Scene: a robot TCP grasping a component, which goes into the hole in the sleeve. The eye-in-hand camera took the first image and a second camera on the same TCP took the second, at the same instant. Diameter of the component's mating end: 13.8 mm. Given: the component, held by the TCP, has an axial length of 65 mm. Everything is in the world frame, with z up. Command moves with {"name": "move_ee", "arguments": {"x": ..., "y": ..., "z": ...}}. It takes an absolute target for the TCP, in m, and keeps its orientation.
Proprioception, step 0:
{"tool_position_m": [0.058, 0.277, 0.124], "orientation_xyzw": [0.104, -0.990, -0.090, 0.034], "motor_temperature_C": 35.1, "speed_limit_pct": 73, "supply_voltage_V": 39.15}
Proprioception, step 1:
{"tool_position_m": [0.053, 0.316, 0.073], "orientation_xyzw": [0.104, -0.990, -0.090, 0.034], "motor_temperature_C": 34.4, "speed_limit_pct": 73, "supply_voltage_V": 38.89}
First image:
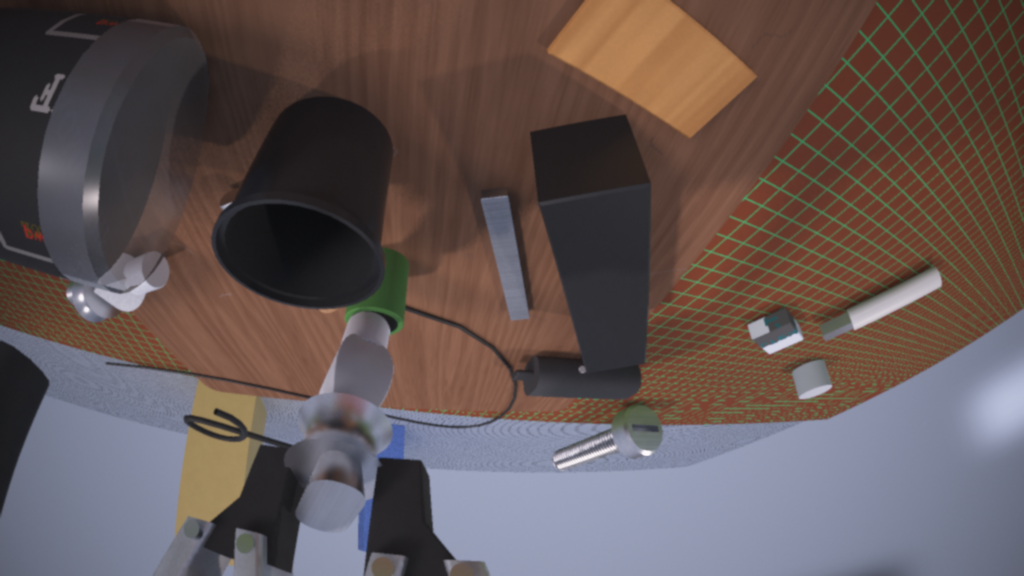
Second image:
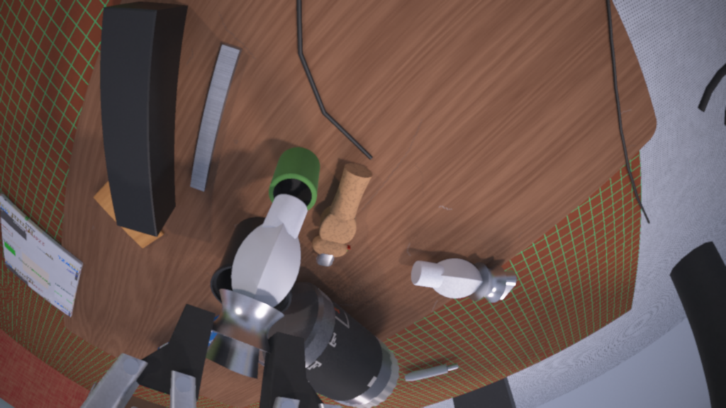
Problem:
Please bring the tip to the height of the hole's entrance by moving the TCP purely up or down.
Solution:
{"name": "move_ee", "arguments": {"x": 0.053, "y": 0.316, "z": 0.070}}
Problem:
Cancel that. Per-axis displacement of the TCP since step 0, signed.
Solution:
[-0.005, 0.039, -0.051]
